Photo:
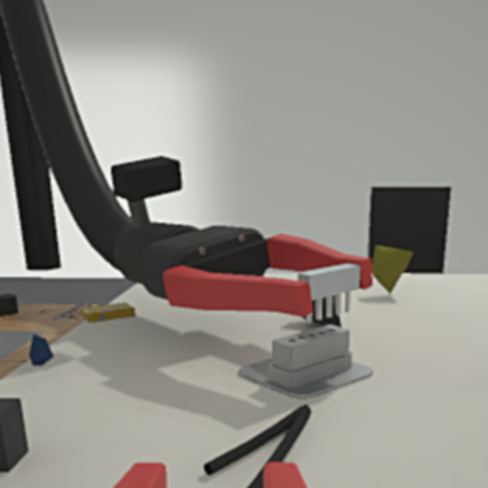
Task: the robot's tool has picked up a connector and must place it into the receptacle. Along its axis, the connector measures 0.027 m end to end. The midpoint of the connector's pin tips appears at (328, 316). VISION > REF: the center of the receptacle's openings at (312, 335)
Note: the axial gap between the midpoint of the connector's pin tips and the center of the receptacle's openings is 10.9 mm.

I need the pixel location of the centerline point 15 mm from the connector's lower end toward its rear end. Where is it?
(329, 290)

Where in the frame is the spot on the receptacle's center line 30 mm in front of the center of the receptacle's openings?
(312, 284)

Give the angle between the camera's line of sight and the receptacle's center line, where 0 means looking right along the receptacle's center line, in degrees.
74°

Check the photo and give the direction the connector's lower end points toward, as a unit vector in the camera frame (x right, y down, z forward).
[0.02, 0.94, 0.34]

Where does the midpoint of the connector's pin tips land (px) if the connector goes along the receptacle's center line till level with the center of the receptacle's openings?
(328, 334)

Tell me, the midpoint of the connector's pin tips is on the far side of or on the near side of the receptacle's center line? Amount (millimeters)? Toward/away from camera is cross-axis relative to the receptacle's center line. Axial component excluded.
Unclear from this view: somewhere between 6.0 mm to the near side and 7.0 mm to the far side. A closer look or another angle would help.
